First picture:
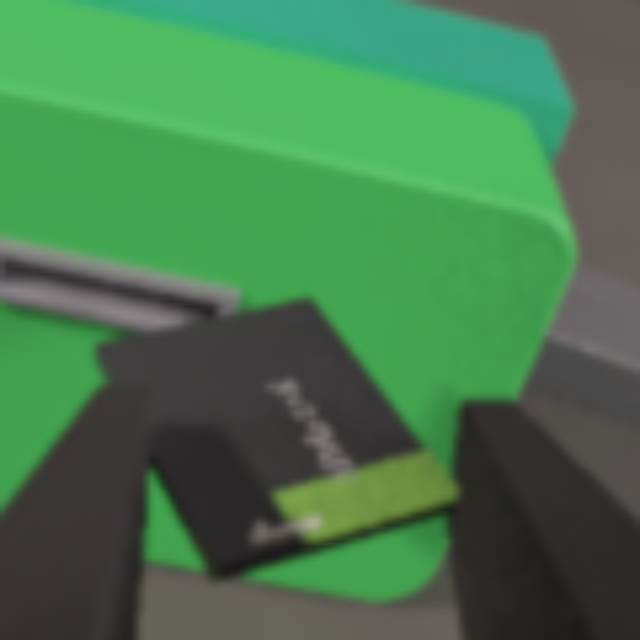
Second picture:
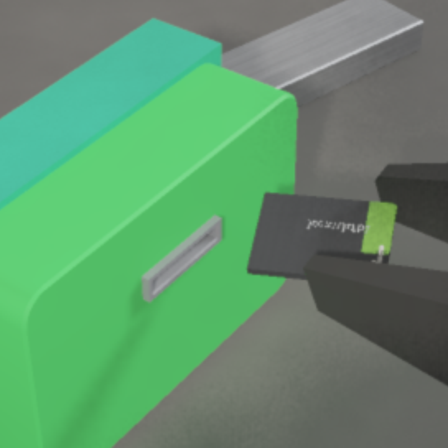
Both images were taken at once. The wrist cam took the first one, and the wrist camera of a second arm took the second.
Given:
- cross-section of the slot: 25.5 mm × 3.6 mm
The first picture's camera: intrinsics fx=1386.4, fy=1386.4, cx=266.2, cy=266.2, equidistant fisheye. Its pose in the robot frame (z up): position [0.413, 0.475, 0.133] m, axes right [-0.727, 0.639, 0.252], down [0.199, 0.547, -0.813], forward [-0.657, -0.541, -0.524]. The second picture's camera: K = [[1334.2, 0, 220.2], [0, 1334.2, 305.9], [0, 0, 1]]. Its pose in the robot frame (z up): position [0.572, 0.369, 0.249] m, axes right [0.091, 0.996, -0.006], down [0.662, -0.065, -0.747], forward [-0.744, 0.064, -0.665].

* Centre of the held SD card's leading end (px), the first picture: [203, 325]
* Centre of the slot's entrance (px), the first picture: [107, 297]
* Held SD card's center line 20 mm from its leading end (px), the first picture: [284, 451]
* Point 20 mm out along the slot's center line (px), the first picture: [89, 407]
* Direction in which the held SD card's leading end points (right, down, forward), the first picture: [-0.41, -0.55, 0.73]
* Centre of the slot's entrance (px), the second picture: [186, 259]
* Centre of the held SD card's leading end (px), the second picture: [255, 232]
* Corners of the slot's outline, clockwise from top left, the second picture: [153, 281], [217, 226], [217, 238], [153, 293]
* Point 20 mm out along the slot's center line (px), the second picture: [254, 291]
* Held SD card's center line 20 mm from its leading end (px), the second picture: [339, 240]
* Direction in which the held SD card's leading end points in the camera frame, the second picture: [-0.98, -0.10, 0.18]
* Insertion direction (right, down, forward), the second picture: [-0.81, -0.39, 0.44]
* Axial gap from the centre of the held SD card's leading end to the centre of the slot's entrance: 13.5 mm
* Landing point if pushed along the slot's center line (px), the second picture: [210, 211]
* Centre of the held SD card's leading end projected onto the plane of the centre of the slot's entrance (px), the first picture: [208, 255]
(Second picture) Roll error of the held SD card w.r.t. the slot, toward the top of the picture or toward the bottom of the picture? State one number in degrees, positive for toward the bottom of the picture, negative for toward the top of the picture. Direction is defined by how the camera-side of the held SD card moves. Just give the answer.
12
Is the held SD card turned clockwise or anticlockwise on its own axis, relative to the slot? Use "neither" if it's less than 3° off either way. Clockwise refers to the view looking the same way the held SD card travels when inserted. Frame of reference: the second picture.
Anticlockwise
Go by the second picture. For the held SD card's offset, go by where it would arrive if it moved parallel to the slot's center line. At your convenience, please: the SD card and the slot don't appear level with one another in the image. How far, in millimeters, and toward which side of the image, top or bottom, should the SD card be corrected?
Toward the bottom, 12.8 mm
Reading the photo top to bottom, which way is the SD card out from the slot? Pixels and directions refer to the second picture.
Toward the top
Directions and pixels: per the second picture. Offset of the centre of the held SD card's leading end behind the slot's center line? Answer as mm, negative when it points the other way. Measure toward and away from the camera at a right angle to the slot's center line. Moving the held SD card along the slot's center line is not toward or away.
0.9
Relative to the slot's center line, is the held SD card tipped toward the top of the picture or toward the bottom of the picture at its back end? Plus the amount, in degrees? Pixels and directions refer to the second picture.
18° up
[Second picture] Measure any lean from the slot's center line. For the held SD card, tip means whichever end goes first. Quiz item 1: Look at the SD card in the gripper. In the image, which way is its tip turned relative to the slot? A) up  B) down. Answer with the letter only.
B
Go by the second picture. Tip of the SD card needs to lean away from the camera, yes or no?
Yes
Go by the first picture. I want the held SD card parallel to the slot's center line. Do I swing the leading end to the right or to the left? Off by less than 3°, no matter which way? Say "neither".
Right
